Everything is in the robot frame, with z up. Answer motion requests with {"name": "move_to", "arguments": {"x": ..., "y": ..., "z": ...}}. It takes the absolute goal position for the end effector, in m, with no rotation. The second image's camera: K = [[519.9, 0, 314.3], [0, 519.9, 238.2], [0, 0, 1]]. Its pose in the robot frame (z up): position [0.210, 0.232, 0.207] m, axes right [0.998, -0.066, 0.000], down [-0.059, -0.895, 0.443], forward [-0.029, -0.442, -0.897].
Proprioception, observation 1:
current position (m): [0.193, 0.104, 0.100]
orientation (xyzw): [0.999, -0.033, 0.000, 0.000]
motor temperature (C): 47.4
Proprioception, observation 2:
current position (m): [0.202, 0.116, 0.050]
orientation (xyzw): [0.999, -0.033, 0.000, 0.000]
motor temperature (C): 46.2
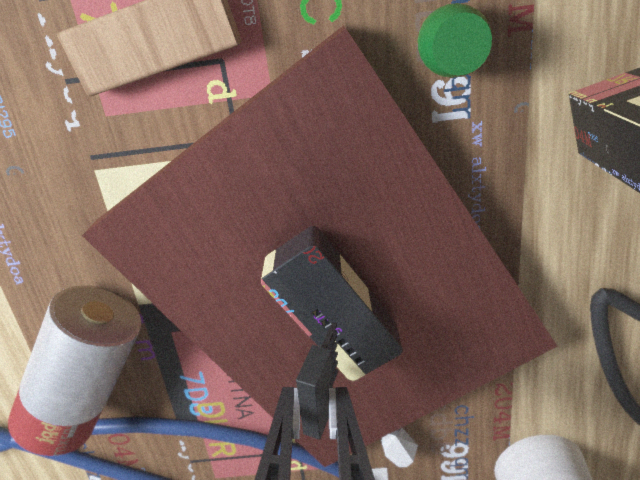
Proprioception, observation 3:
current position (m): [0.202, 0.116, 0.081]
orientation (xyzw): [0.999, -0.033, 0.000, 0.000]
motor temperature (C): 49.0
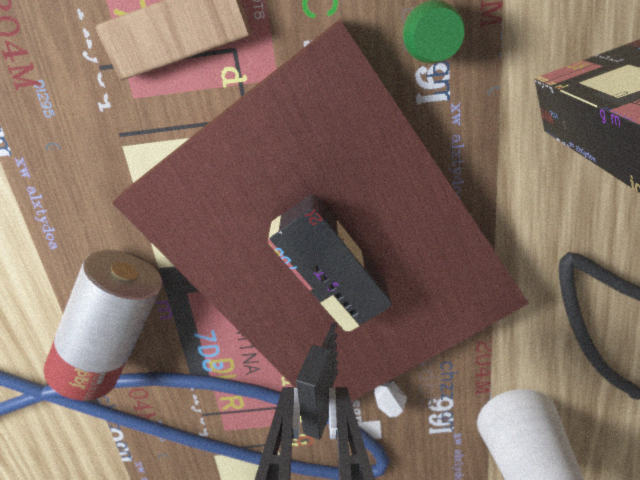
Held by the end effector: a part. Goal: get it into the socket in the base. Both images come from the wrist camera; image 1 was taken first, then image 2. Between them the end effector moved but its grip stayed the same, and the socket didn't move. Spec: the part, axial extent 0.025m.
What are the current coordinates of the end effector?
[0.202, 0.116, 0.081]

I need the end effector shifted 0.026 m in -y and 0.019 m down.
{"name": "move_to", "arguments": {"x": 0.202, "y": 0.090, "z": 0.062}}

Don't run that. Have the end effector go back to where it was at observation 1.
{"name": "move_to", "arguments": {"x": 0.193, "y": 0.104, "z": 0.100}}
